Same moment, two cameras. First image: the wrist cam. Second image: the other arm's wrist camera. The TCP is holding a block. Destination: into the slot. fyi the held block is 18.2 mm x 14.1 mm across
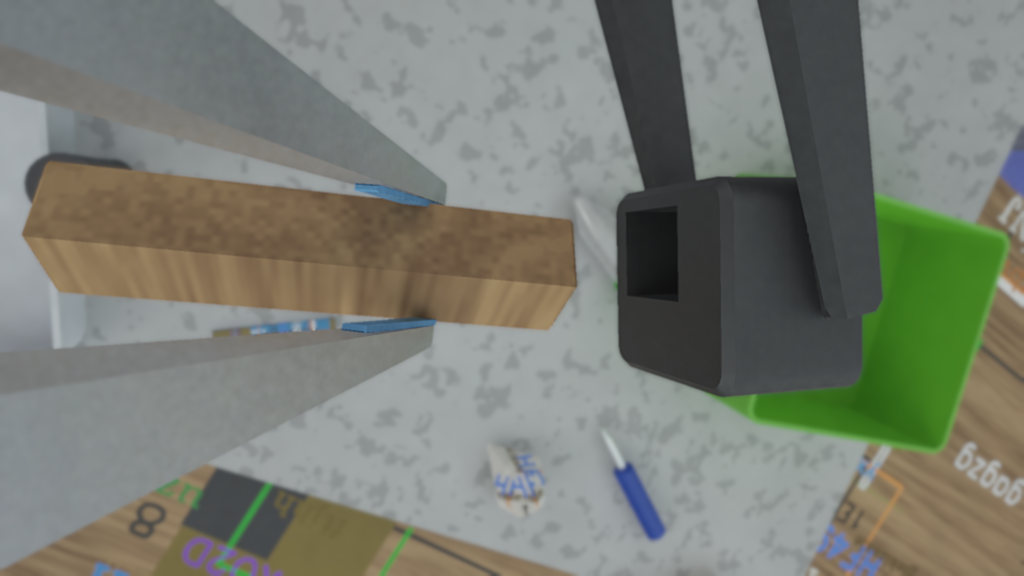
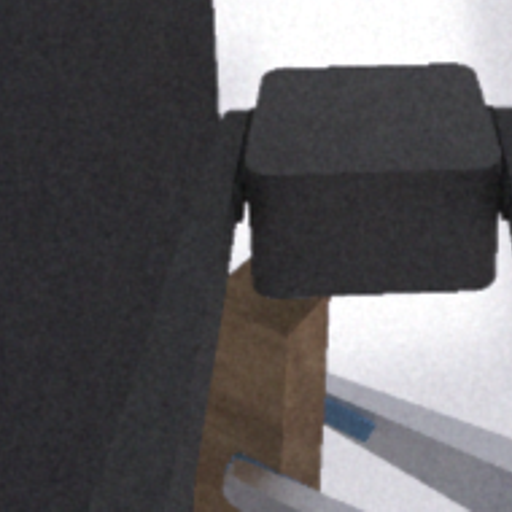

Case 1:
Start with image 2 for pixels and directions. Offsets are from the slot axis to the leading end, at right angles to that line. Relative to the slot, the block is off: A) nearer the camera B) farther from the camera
B
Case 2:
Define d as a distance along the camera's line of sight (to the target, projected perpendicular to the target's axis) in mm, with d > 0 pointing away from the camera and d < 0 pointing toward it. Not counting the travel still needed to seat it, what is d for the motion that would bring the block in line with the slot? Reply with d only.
-5
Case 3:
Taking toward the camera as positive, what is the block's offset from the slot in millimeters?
-5 mm
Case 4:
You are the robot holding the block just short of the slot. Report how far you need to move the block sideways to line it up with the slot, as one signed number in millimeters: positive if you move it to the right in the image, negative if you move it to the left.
+15 mm
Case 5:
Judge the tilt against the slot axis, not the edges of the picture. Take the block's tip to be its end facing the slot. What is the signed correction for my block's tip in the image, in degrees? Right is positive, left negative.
-5°
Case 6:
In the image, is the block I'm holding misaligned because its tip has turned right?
Yes
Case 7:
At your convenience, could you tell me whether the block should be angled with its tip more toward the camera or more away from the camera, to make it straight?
Toward
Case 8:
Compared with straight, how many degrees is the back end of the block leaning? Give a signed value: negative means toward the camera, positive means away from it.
-7°
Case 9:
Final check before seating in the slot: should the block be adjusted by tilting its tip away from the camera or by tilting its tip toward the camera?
It should be adjusted by tilting its tip 7° toward the camera.
